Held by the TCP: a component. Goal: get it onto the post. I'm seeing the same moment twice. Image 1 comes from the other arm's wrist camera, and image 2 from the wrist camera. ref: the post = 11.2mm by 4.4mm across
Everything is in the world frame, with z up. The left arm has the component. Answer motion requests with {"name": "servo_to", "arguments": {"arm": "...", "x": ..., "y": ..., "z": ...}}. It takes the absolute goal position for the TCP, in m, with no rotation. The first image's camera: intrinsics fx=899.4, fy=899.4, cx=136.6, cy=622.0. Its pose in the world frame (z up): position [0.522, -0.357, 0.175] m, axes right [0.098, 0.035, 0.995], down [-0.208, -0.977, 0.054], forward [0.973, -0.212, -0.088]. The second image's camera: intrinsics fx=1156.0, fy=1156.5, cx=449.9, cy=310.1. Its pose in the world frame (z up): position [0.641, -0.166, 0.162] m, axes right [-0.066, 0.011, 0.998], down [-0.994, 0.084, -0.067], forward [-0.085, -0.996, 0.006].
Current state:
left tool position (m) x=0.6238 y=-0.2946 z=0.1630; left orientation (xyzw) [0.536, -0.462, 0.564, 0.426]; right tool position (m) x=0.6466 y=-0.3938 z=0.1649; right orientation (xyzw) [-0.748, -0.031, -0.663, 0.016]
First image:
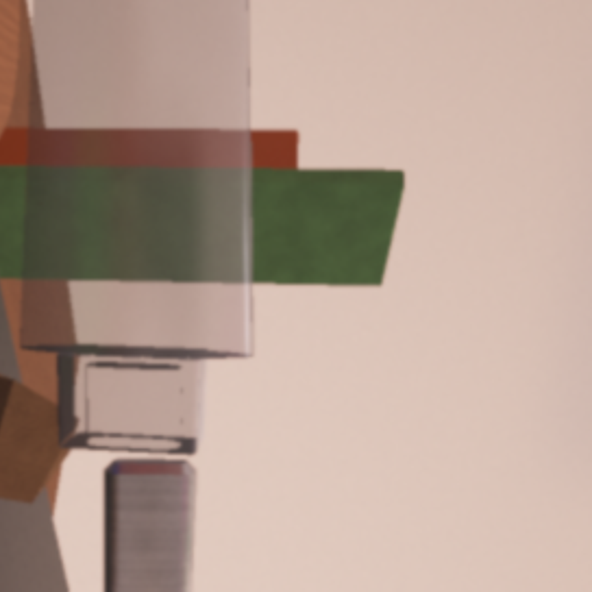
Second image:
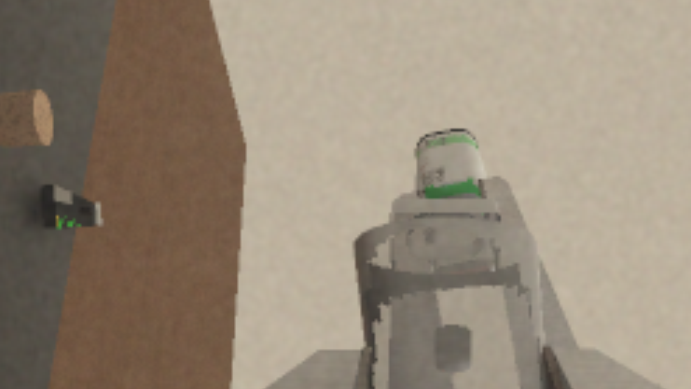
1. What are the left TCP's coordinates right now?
x=0.6238 y=-0.2946 z=0.1630

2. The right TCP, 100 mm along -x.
{"name": "servo_to", "arguments": {"arm": "right", "x": 0.5466, "y": -0.3938, "z": 0.1649}}
